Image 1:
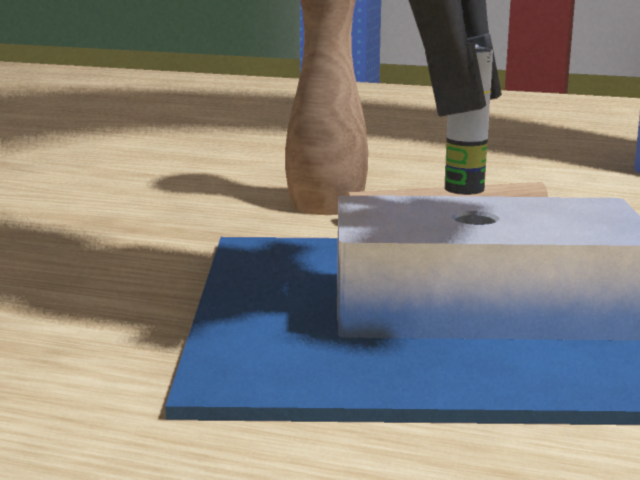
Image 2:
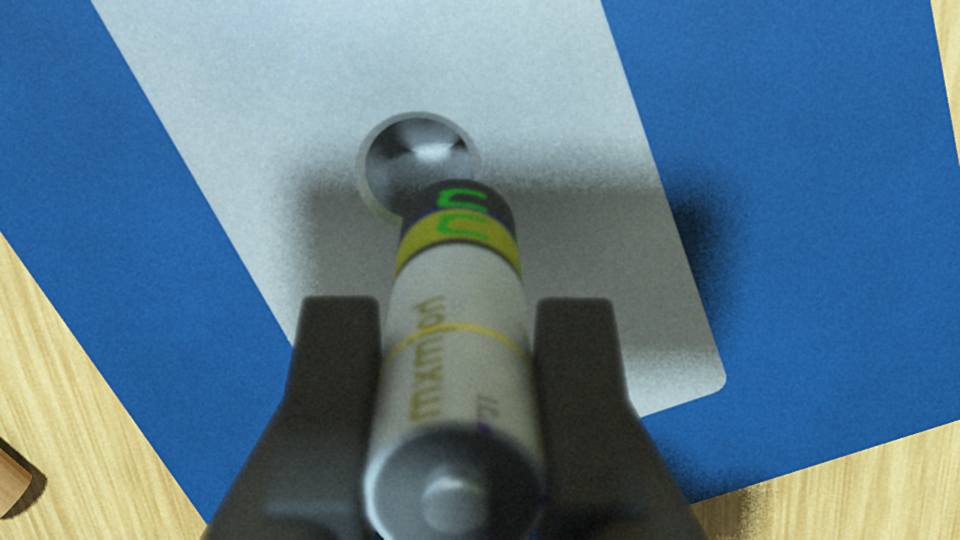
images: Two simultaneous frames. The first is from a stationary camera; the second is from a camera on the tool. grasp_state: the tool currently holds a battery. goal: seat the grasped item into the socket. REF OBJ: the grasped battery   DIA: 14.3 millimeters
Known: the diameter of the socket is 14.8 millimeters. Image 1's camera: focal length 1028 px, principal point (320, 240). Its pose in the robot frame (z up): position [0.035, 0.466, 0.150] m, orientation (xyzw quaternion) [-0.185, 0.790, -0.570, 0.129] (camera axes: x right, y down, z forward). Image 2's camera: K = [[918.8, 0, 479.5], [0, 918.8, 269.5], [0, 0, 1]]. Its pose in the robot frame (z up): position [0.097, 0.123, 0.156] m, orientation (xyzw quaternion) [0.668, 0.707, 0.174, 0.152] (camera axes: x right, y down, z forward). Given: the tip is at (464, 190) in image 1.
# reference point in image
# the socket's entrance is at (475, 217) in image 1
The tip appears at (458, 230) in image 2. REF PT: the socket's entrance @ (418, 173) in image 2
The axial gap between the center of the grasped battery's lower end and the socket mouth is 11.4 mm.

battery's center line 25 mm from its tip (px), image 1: (467, 120)
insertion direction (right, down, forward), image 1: [-0.01, 0.95, 0.32]
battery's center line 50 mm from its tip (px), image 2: (456, 498)
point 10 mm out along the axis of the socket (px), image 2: (415, 201)
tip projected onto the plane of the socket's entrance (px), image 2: (458, 196)
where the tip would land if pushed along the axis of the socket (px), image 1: (462, 220)
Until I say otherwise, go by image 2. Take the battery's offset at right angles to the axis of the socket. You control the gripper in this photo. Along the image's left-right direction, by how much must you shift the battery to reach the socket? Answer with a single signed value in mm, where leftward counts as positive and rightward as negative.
+6 mm
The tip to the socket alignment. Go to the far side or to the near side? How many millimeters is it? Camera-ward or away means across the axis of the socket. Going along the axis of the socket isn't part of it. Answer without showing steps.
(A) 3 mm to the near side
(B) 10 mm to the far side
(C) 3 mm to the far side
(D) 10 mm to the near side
A
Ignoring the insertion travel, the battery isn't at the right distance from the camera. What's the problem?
It's too far from the camera.
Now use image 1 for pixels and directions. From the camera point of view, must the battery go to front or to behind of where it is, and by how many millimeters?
To behind, 4 mm
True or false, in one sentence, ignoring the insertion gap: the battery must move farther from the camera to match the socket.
True, it must move farther from the camera.
